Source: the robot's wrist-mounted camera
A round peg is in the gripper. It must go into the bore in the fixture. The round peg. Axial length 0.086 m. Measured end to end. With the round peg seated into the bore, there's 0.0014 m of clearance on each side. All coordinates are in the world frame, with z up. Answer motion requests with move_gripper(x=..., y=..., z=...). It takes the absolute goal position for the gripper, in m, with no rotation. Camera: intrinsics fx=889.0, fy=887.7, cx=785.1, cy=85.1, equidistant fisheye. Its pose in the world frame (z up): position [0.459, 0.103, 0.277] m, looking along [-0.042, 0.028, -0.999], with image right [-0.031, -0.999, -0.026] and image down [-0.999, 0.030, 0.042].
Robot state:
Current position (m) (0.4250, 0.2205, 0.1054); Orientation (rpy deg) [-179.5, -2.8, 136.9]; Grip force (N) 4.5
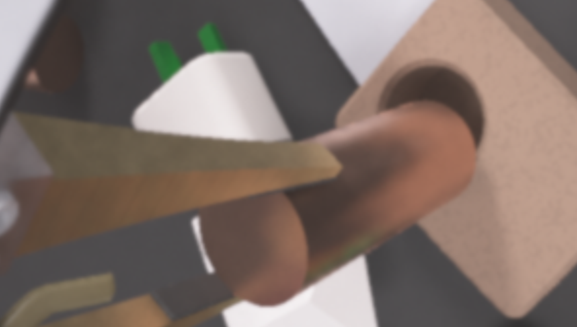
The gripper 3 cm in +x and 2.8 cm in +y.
move_gripper(x=0.4550, y=0.2485, z=0.1054)

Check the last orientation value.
[-179.5, -2.8, 136.9]
